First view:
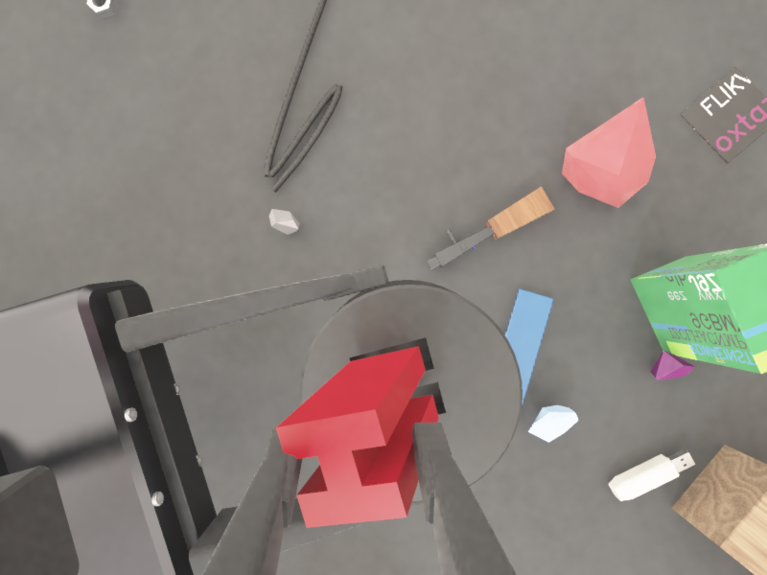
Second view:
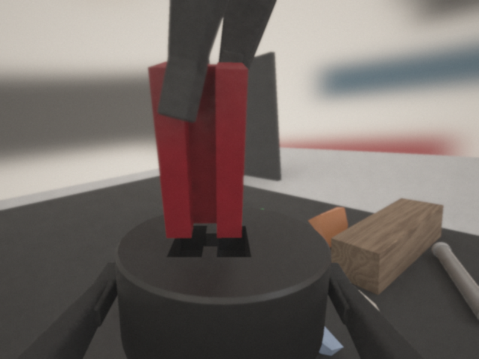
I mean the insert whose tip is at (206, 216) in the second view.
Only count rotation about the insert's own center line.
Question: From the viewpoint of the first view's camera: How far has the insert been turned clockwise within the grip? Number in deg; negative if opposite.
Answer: -16.7
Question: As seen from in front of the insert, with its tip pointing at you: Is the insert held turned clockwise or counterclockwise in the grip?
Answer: clockwise
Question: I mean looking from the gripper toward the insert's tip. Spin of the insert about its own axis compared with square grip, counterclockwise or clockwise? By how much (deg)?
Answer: counterclockwise, 16.7 deg
